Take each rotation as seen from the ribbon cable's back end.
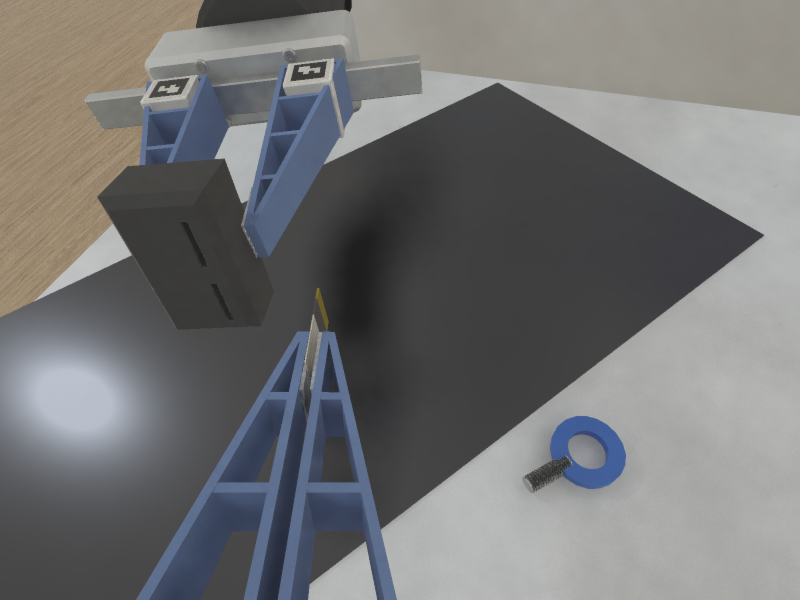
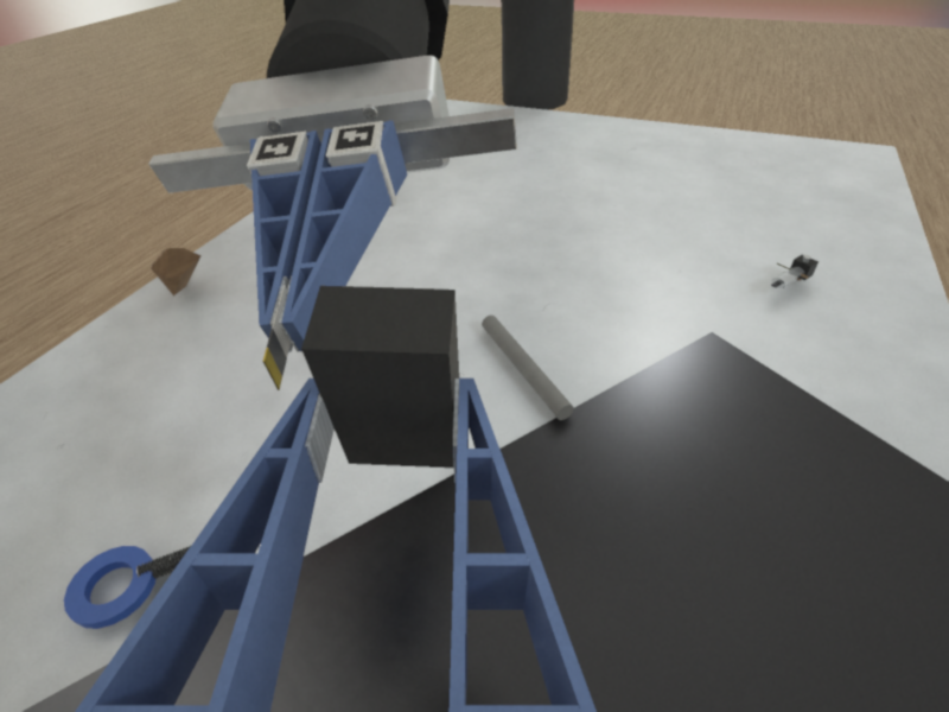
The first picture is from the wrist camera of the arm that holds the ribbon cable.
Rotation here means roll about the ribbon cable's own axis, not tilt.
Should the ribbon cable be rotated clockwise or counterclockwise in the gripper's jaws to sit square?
clockwise
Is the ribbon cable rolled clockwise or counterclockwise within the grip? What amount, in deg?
counterclockwise, 7°
